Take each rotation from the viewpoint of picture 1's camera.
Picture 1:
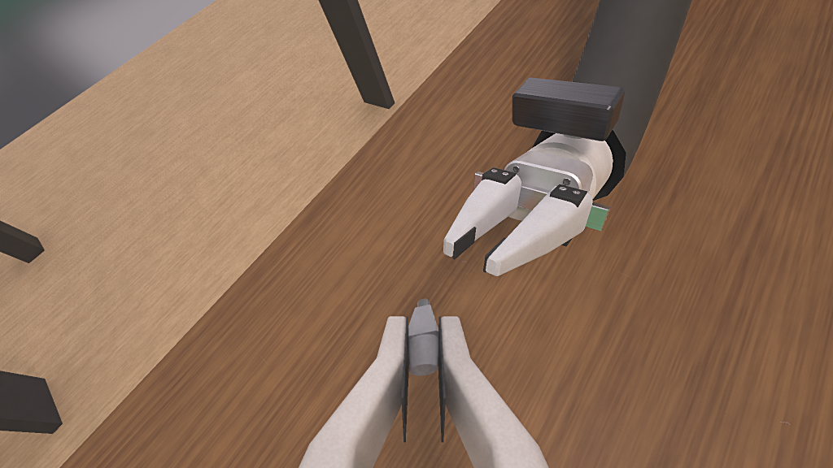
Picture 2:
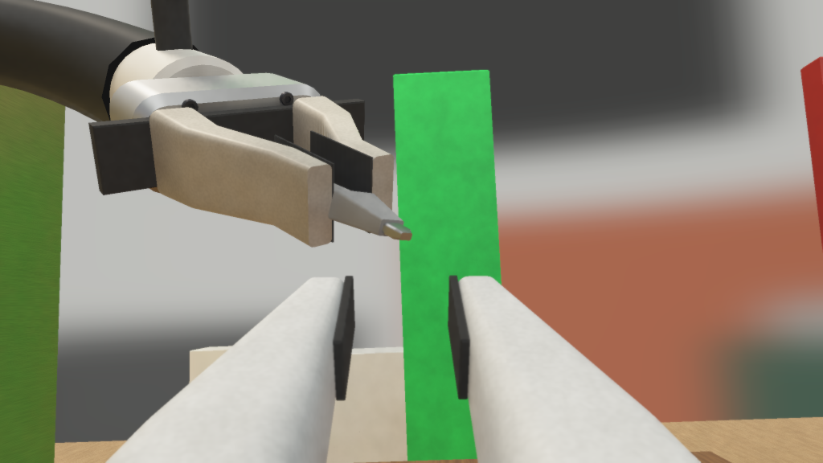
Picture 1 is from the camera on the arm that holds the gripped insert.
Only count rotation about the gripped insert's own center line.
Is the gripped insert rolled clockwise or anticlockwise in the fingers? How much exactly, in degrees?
15° anticlockwise
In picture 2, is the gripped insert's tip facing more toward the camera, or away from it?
toward
